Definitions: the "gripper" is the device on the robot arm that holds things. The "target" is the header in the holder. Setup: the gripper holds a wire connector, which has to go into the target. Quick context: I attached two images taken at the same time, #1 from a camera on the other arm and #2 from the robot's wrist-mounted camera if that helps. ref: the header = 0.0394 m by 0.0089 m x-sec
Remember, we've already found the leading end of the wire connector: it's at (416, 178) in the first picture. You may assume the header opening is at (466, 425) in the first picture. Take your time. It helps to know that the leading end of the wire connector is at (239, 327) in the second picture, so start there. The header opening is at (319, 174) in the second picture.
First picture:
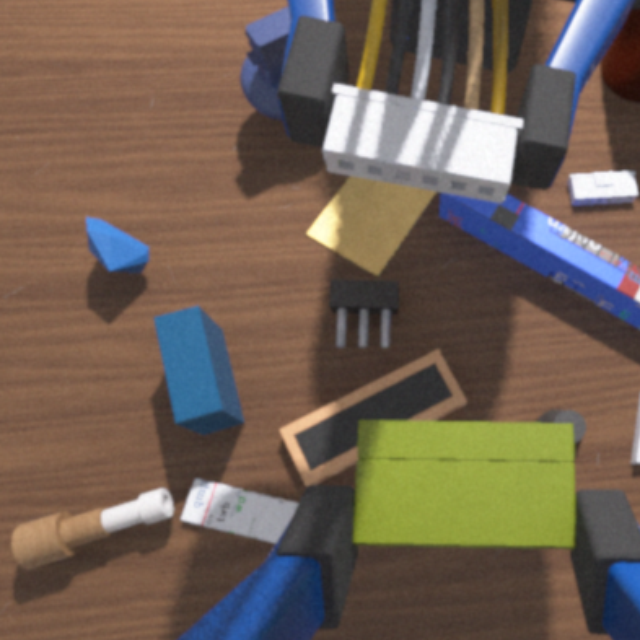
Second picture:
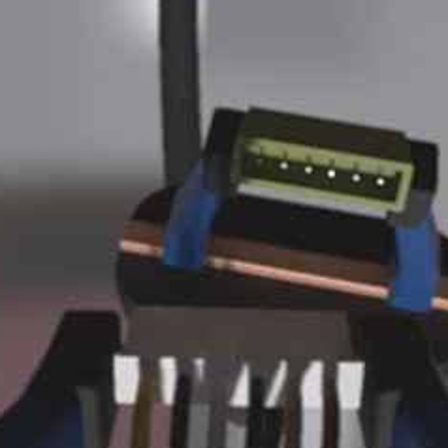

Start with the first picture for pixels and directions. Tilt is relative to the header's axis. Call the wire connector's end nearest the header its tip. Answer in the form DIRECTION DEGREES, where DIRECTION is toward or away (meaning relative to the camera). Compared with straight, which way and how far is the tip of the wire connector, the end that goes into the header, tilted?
toward 3
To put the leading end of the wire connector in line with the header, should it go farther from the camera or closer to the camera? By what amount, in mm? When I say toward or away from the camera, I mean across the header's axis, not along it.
Farther, 10.7 mm
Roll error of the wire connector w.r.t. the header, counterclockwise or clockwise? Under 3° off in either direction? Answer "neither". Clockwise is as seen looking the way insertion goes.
Counterclockwise
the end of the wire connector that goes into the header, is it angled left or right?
left
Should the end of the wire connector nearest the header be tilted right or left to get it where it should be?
right
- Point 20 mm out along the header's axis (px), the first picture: (467, 333)
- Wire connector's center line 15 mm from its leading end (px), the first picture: (427, 118)
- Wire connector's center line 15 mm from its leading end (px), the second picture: (238, 379)
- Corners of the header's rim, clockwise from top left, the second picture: (243, 143), (404, 171), (396, 204), (238, 176)
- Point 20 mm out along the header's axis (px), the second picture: (316, 210)
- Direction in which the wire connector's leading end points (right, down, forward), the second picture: [0.00, -0.34, 0.94]
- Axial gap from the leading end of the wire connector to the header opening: 50.9 mm
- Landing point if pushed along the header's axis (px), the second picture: (268, 206)
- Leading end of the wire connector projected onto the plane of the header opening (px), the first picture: (407, 418)
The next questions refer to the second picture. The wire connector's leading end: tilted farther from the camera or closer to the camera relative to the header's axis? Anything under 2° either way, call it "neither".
Farther
